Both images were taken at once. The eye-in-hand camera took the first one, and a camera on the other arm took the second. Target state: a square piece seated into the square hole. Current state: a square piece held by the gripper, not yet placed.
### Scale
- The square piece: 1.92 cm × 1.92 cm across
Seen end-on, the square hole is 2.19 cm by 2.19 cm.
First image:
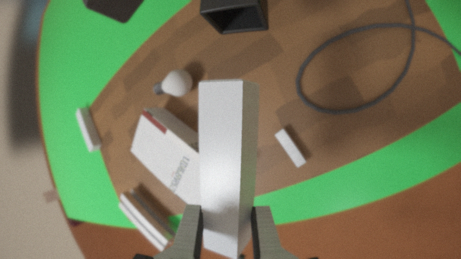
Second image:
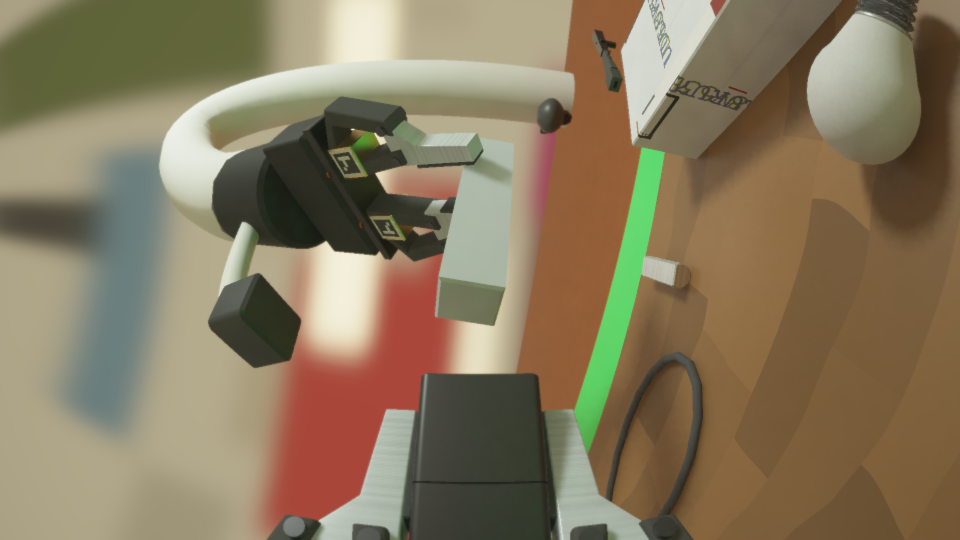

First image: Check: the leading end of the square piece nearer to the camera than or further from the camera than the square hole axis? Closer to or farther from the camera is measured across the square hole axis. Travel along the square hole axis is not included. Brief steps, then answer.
The first image: leading end at (230, 81), square hole at (236, 21)
The second image: leading end at (467, 305), square hole at (480, 399)
Let g be the gap along the axis, d the offset away from the first image's camera, and s the offset to the right in the first image
s ≈ -2.2 mm
In the first image it looks 25.4 mm out along the axis: 0.88 g + 0.47 d + 0.01 s = 25.4
In the second image it looks -3.6 mm across the axis (right is positive): 0.95 d + 0.31 s = -3.6
Solving: g = 30.5 mm, d = -3.1 mm
Answer: nearer

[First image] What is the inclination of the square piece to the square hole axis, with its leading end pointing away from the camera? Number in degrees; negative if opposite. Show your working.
If it were straight, the square piece would be seen about 80° from end-on
It's seen about 85° from end-on
Its back end leans 85 - 80 = 5° further from the camera, so its leading end points nearer to the camera
Answer: -5

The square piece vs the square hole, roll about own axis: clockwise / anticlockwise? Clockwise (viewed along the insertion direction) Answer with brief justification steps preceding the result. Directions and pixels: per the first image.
Across its leading end, its midline runs from (213, 82) to (250, 81)
Matched to the square hole, that would run from (211, 81) to (250, 81)
So it's rolled about 8° anticlockwise
Answer: anticlockwise

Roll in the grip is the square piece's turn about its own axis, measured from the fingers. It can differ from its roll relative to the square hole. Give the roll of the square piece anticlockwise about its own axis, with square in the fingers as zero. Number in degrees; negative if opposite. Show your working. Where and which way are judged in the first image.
Across its leading end, its midline runs from (213, 82) to (250, 81)
Square in the fingers, that would run from (210, 81) to (251, 82)
So it's rolled about 27° anticlockwise
Answer: 27

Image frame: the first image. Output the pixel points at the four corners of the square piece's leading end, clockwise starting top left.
(201, 80), (241, 79), (257, 82), (222, 83)

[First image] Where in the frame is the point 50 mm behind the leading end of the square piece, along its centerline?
(229, 190)

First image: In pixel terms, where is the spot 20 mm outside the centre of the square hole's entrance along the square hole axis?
(236, 60)

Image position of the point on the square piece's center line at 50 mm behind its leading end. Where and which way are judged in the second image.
(482, 202)

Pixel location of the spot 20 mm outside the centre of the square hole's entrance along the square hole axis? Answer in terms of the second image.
(480, 335)

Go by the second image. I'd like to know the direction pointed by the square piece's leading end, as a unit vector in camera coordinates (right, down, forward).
[-0.09, 0.72, -0.68]

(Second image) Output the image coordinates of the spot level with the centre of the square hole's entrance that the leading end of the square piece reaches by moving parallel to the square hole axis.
(465, 397)

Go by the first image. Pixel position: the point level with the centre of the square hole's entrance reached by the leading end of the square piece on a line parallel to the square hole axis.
(232, 18)

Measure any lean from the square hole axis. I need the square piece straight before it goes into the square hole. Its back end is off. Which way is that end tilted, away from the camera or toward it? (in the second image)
Toward the camera.

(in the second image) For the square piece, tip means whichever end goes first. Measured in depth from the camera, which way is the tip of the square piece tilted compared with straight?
Away from the camera
